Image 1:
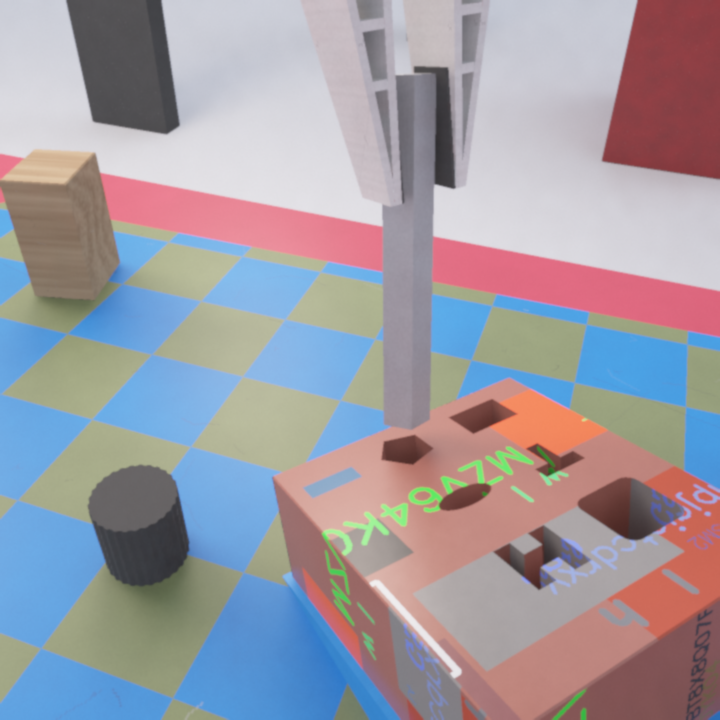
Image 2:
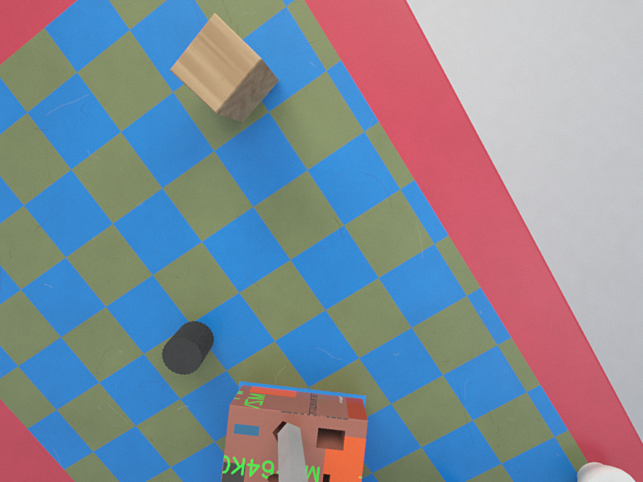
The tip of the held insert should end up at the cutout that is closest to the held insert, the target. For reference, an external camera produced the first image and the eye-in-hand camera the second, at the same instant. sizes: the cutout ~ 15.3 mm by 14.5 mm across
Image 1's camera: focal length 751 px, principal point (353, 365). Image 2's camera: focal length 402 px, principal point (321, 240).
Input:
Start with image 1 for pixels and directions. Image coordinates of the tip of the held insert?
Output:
(404, 418)
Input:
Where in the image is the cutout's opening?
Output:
(405, 449)
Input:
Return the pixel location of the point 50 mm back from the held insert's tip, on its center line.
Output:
(405, 244)
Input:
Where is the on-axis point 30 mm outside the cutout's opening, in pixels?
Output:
(394, 354)
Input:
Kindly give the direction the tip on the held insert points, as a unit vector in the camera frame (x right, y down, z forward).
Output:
[0.02, 0.92, 0.38]
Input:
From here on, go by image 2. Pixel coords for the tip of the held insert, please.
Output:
(289, 434)
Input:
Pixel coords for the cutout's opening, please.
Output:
(285, 433)
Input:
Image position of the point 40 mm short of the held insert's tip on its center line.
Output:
(292, 470)
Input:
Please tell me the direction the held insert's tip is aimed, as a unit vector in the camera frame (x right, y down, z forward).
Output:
[-0.12, 0.03, 0.99]
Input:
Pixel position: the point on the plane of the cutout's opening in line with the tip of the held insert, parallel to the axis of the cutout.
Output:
(290, 428)
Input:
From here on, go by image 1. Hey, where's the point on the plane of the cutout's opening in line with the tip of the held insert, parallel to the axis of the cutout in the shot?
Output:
(407, 440)
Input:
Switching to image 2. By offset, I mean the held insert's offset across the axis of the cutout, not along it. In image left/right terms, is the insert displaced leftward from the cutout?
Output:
No
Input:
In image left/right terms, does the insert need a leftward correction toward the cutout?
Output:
Yes
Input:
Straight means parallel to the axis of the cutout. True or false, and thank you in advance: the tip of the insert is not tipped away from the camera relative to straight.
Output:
False
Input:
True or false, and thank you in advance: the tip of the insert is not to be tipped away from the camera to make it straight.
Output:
True
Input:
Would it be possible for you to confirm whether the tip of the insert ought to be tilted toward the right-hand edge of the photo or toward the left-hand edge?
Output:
It ought to be tilted toward the right-hand edge.
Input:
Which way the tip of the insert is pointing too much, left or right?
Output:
It points too much to the left.
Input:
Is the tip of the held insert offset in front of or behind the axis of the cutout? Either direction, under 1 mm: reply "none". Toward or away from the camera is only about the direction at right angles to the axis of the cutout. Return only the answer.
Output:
in front
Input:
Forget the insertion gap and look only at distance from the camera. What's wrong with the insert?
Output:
Too close to the camera.
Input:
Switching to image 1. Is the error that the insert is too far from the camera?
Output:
Yes
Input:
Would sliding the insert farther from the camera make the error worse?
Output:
Yes
